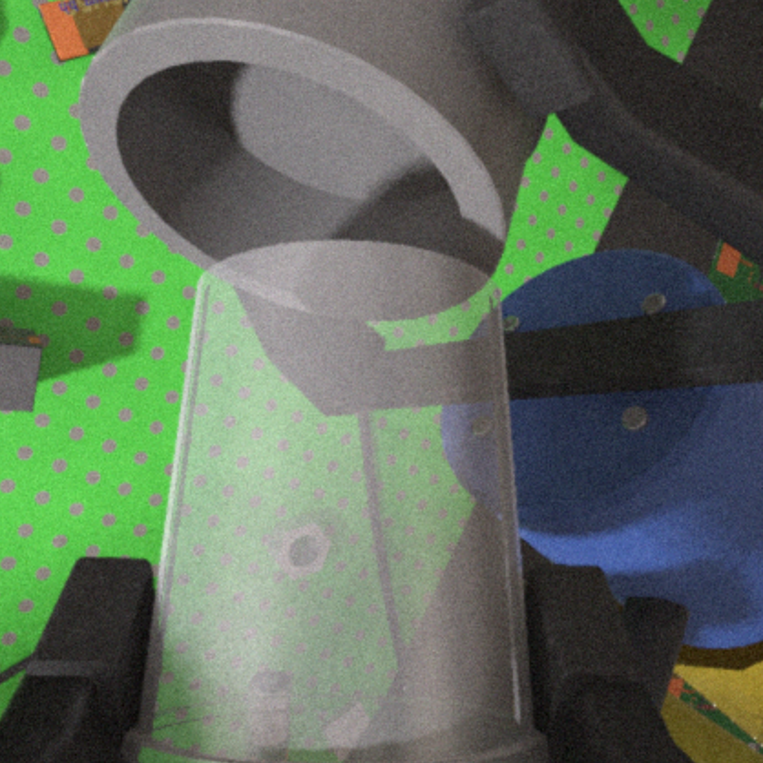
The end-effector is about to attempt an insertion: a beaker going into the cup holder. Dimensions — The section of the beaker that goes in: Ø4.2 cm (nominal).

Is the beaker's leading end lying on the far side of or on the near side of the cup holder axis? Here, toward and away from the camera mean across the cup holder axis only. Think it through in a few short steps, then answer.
Leading end at x=349, y=301, cup holder at x=288, y=204
Gap along the axis ≈ 9.0 mm
Pushed straight in, it lands at x=367, y=250
Its miss has a component of 13.6 px to the far side
Scale that way ≈ 3.83 px/mm
Offset = 13.6 / 3.83 = 3.6 mm
So: far side

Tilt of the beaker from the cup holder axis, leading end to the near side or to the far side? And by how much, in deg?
near side, 7°

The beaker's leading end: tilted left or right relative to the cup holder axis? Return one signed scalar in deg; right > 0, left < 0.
-17
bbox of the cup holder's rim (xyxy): [116, 60, 463, 304]
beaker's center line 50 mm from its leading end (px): x=338, y=690
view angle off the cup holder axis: 56°
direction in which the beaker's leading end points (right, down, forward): [0.01, -0.95, 0.31]
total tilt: 19°
